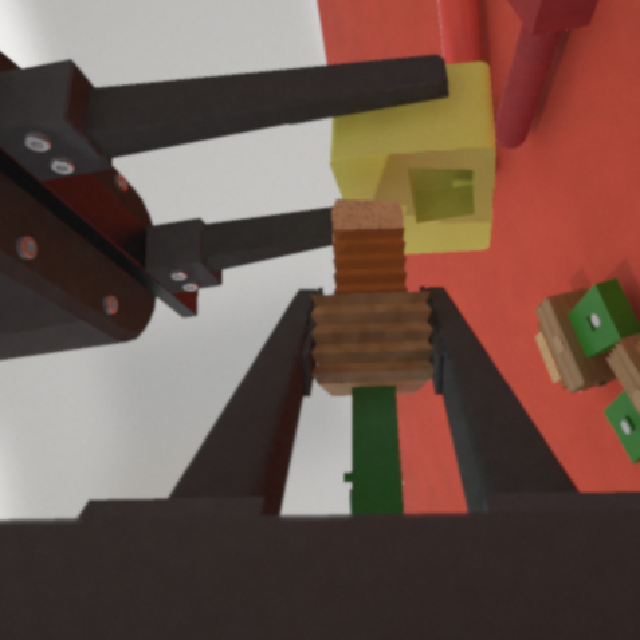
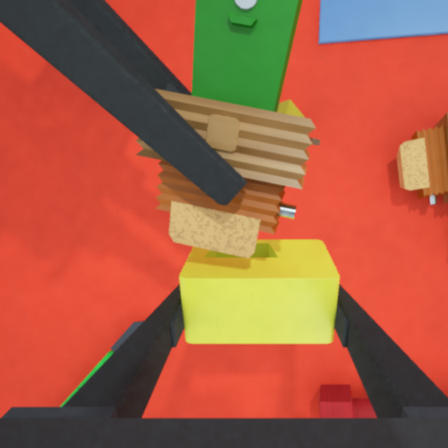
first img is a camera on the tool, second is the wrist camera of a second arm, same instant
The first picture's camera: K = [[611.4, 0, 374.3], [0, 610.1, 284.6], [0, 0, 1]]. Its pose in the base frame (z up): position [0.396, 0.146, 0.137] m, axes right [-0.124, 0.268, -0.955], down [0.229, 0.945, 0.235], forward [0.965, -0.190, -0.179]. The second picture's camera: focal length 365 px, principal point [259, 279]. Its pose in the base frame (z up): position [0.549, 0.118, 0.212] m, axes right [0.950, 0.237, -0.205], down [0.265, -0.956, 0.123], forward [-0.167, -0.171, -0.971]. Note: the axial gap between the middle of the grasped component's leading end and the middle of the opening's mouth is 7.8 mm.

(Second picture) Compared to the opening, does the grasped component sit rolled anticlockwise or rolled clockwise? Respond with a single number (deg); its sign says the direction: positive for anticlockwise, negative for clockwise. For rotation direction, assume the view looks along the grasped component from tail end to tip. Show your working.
Across its tip, its midline runs from [182, 236] to [251, 251]
Matched to the opening, that would run from [180, 237] to [251, 249]
So it's rolled about 8° clockwise
Answer: -8
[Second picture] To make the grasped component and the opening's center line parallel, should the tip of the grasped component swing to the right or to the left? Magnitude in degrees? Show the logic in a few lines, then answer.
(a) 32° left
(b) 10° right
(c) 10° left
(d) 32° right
Tip at [216, 243]
50 mm back along its center line: [244, 40]
If it were straight, that would be at [205, 35]
The difference has a component of 38.7 px to the right
At about 4.37 px/mm, that's 38.7 / 4.37 = 8.9 mm
Its tail end leans asin(8.9 / 50) = 10° that way, so its tip points to the left
Answer: b
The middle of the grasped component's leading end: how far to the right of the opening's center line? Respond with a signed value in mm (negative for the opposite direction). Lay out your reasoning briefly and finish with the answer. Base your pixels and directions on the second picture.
Tip at [216, 243], opening at [241, 250]
Gap along the axis ≈ 7.8 mm
Pushed straight in, it lands at [217, 268]
Its miss has a component of 24.6 px to the left
Scale that way ≈ 3.19 px/mm
Offset = 24.6 / 3.19 = 7.7 mm
Answer: -7.7
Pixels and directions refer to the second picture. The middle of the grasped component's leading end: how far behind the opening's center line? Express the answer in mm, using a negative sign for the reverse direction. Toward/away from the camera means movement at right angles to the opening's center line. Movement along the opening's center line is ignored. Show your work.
The second picture: tip at [216, 243], opening at [241, 250]
The first picture: tip at [367, 216], opening at [443, 195]
Let g be the gap along the axis, d the offset away from the second picture's camera, and s the offset to the right in the second picture
s ≈ -7.7 mm
In the second picture it looks 1.9 mm out along the axis: 0.94 g + 0.35 d + 0.01 s = 1.9
In the first picture it looks -16.0 mm across the axis (right is positive): 0.99 d + 0.1 s = -16.0
Solving: g = 7.8 mm, d = -15.4 mm
Answer: -15.4
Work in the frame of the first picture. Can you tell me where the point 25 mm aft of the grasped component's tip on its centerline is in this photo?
[371, 333]
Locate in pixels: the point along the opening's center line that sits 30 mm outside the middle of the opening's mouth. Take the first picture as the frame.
[448, 322]
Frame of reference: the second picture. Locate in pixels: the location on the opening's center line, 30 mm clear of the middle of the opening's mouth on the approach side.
[239, 155]
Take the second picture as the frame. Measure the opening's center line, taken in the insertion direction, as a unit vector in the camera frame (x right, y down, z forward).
[0.00, 0.91, 0.42]
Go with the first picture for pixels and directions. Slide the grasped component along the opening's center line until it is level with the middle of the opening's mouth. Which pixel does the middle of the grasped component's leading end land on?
[368, 184]
